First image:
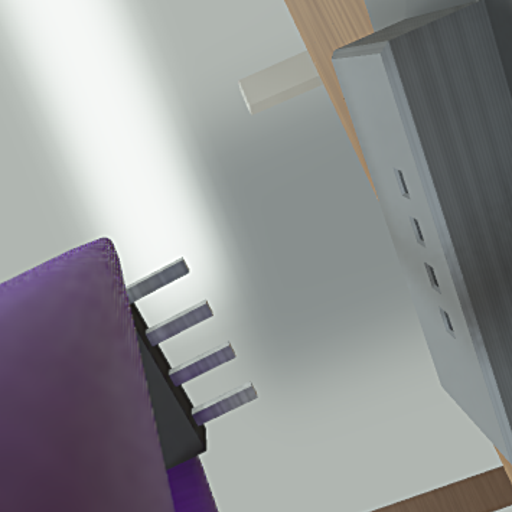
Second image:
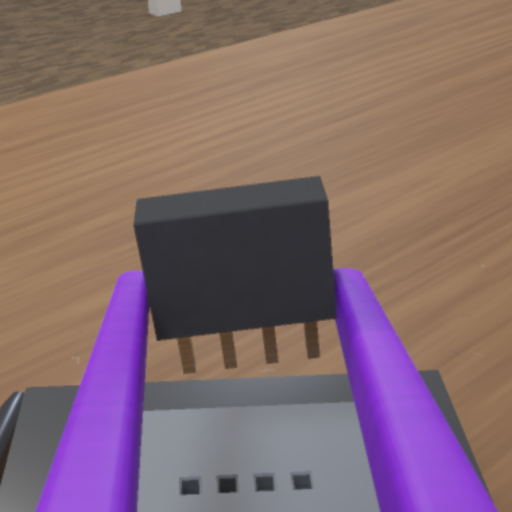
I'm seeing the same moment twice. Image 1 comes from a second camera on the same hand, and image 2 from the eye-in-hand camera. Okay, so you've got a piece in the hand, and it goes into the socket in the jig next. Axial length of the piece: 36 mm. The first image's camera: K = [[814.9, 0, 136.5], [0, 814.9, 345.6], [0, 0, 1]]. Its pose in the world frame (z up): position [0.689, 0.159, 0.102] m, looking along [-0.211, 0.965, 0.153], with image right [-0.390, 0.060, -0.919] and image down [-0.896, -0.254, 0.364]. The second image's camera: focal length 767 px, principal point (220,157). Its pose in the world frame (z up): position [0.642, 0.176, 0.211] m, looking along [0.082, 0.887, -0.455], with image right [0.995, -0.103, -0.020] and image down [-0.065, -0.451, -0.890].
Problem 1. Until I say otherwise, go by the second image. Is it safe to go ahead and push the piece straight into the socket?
Not yet. Swing the piece's tail end 6° right, pivoting on its leading end. Move the piece 1.1 mm left. Then guide it straight in.
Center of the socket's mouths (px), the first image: (425,254)
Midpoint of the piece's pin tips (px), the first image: (220,328)
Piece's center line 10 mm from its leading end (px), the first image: (166,355)
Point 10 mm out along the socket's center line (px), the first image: (363,278)
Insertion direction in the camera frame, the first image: [0.92, -0.36, -0.15]
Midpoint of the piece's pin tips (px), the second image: (251,361)
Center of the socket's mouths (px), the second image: (246,483)
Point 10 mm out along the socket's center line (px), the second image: (246,449)
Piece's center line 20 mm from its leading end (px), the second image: (239,276)
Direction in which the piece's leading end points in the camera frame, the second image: [0.12, 0.89, 0.43]
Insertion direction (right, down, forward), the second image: [0.02, 0.89, 0.45]
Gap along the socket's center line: 33.8 mm
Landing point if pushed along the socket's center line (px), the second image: (251,483)
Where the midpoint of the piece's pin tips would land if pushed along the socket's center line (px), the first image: (423,248)
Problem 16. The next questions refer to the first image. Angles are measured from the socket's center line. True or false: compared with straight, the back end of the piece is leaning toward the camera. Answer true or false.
false
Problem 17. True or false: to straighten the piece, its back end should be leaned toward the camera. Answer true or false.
true
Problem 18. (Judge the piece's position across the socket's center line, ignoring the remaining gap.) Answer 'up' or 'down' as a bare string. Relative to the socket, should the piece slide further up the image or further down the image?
down
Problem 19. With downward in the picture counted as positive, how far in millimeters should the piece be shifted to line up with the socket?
+1.0 mm
